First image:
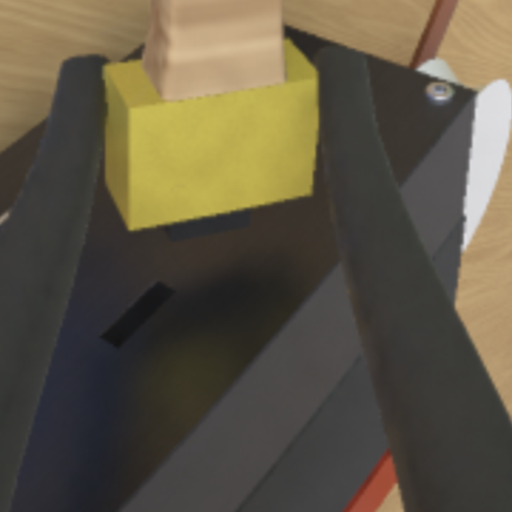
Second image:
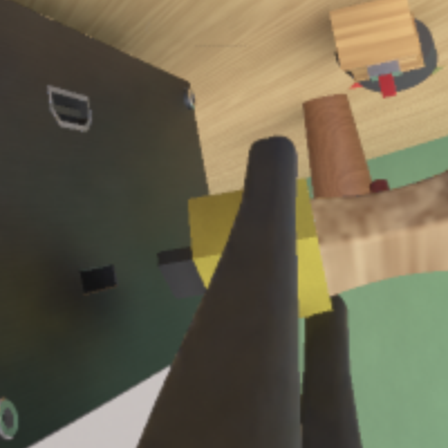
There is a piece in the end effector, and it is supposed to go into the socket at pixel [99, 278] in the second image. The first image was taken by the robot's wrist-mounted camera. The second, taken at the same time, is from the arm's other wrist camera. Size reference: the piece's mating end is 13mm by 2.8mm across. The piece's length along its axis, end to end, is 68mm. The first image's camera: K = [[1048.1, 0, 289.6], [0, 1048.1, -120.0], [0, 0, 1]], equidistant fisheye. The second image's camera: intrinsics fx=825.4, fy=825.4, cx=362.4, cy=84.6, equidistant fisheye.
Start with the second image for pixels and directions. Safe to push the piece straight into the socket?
Not yet. Swing the piece's tail end 9 degrees nearer to the camera, pivoting on its tip. Roll it 33 degrees anticlockwise, as seen from its tail end. Shift the piece 1.5 mm toward the top of the picture and 15.5 mm nearer to the camera. Then push it straight in.
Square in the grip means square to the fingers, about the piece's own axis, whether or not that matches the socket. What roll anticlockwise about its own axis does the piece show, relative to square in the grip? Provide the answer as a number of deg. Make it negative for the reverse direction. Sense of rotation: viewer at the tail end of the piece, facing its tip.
+23
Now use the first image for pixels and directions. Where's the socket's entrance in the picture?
(138, 312)
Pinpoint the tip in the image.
(206, 229)
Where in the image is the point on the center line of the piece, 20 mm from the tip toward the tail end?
(211, 121)
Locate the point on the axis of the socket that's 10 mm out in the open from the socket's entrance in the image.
(130, 268)
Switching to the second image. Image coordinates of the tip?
(166, 276)
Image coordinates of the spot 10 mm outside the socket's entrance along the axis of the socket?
(154, 269)
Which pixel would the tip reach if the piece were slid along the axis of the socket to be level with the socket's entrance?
(135, 281)
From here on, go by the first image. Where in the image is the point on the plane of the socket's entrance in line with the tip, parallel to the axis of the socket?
(209, 256)
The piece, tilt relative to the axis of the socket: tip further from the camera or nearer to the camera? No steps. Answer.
nearer
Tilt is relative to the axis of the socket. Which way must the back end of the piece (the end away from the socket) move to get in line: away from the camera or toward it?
Toward it
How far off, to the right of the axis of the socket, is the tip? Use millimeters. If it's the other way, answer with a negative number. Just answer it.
+12.1
